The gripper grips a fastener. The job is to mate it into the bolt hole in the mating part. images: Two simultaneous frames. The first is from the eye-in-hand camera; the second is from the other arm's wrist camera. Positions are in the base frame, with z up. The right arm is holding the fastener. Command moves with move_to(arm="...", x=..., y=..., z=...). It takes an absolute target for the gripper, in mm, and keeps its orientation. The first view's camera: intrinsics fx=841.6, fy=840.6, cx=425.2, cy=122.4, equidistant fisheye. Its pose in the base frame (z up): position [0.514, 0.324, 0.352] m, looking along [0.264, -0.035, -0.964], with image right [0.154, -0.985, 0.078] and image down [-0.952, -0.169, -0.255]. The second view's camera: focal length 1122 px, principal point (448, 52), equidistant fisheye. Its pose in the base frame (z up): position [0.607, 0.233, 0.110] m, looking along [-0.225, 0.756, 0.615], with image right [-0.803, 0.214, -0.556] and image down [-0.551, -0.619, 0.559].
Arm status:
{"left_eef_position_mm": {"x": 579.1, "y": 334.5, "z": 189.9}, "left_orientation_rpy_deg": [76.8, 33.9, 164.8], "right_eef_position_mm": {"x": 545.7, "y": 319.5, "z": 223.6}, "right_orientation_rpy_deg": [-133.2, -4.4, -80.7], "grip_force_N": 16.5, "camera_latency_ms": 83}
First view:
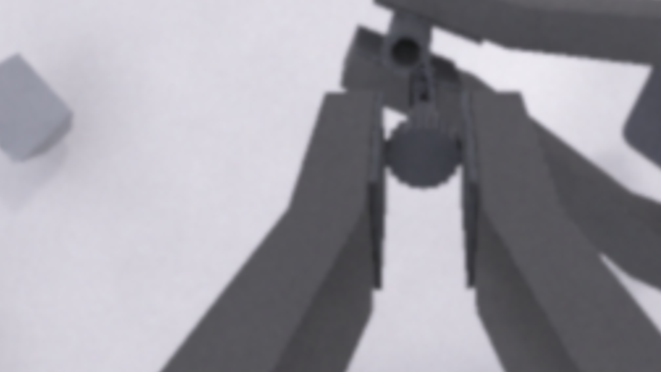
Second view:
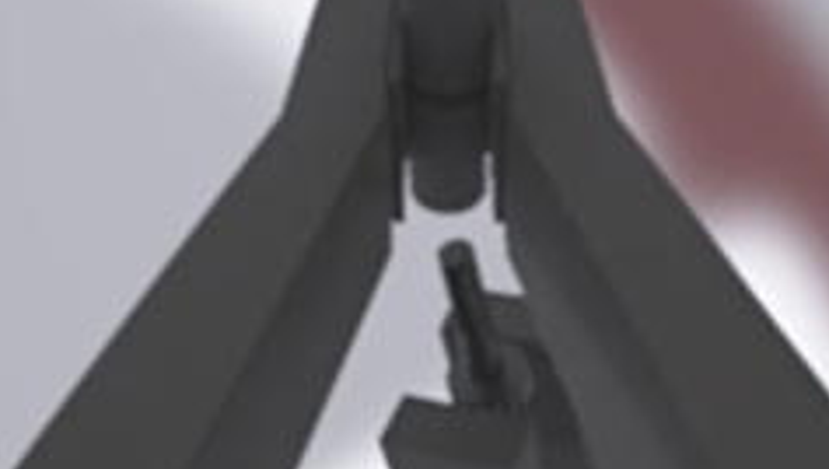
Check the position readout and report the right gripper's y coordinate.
319.5 mm
